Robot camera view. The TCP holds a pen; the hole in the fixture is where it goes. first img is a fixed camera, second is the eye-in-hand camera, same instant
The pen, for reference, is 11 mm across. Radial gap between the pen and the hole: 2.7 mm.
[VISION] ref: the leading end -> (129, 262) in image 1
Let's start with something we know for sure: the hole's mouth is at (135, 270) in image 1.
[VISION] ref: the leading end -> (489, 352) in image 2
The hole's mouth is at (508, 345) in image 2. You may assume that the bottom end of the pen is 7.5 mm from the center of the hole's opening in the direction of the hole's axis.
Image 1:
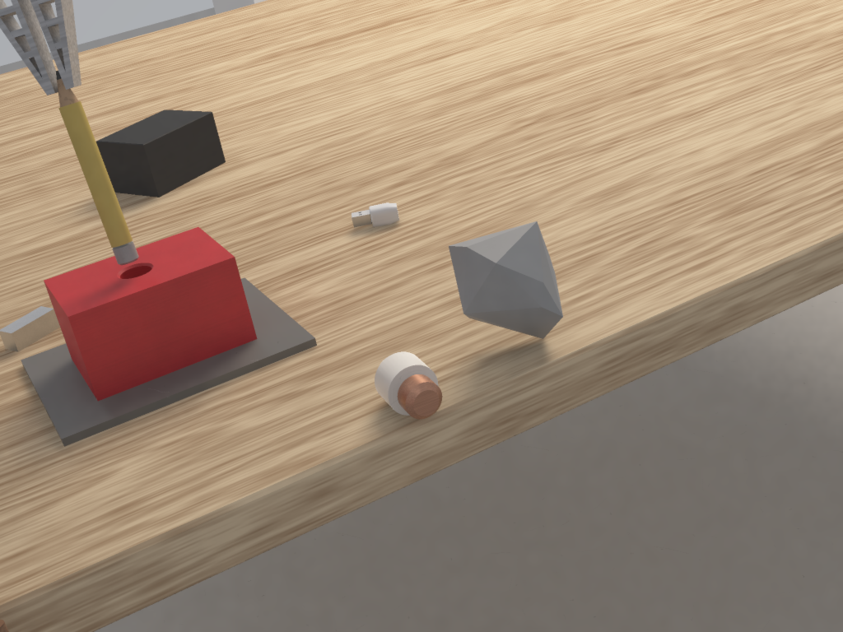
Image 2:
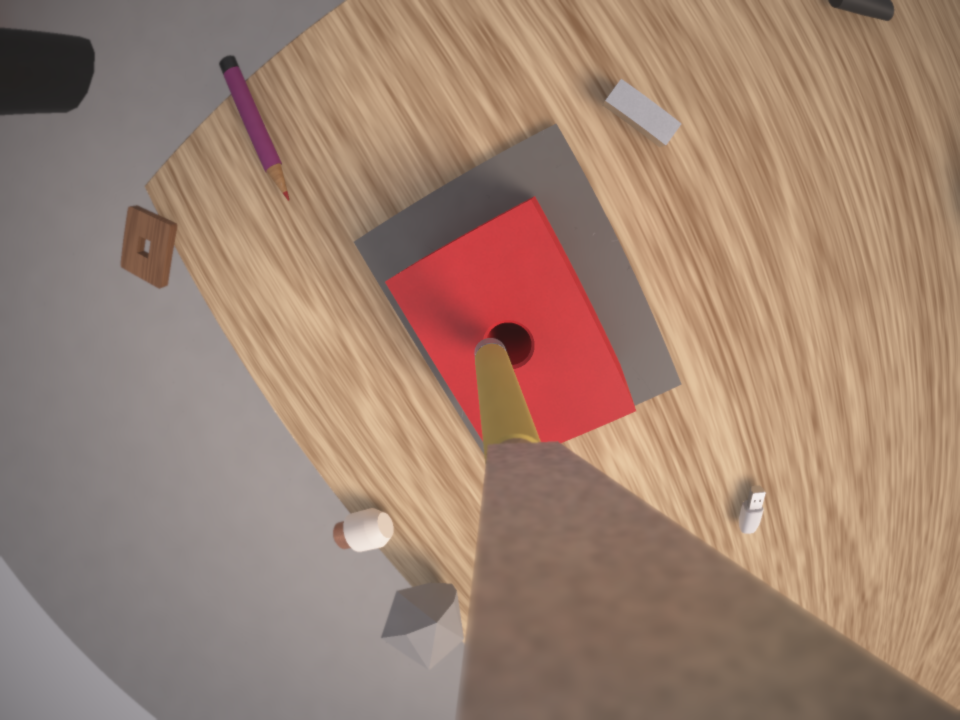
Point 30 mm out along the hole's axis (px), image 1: (118, 216)
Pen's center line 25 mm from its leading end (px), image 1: (111, 215)
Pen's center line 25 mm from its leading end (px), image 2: (494, 373)
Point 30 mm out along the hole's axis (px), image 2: (499, 378)
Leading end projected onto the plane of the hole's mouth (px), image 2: (492, 345)
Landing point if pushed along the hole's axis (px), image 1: (133, 275)
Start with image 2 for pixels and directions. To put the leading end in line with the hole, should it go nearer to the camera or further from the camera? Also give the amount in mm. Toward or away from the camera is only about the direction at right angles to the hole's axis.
2 mm nearer
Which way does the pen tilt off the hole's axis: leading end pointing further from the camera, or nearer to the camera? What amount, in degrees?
9° further
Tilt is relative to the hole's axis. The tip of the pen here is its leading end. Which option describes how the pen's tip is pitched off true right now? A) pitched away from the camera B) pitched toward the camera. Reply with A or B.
A
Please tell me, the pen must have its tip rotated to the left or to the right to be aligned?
To the right.
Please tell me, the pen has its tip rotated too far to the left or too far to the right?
Too far to the left.
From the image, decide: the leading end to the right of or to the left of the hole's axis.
Left
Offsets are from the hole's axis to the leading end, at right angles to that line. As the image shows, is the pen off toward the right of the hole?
No
